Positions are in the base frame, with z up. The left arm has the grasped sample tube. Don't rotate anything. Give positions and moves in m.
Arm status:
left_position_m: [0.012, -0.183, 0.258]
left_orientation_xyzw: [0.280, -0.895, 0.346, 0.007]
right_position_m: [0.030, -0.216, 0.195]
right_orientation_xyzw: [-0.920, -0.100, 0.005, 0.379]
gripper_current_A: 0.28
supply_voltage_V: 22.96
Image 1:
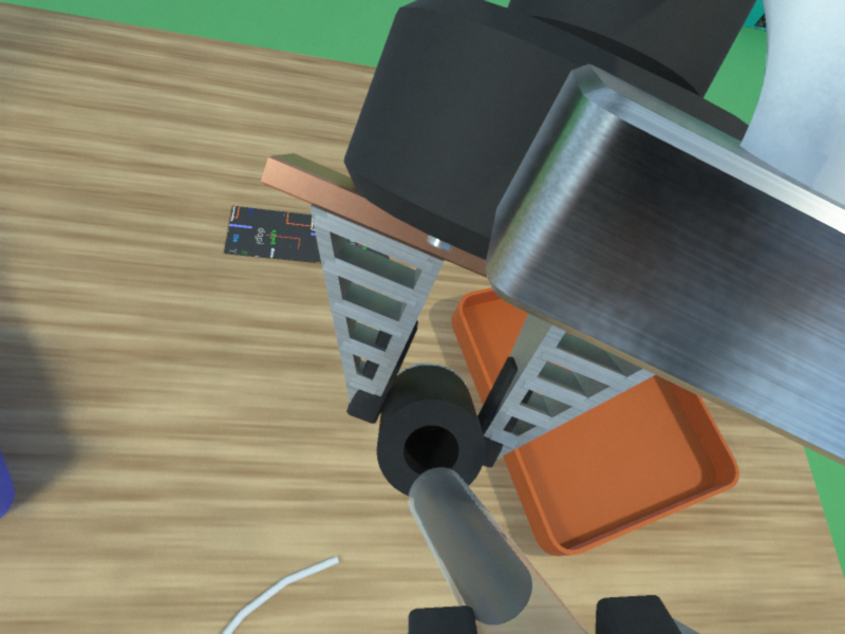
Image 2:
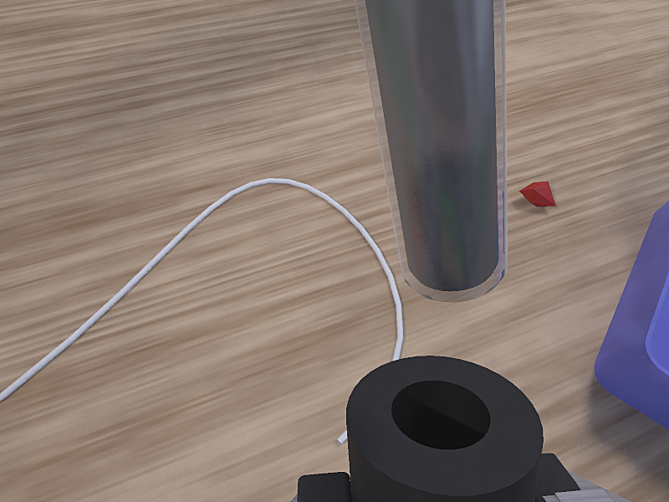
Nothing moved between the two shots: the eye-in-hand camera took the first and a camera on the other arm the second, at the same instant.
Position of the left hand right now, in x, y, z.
[0.012, -0.183, 0.258]
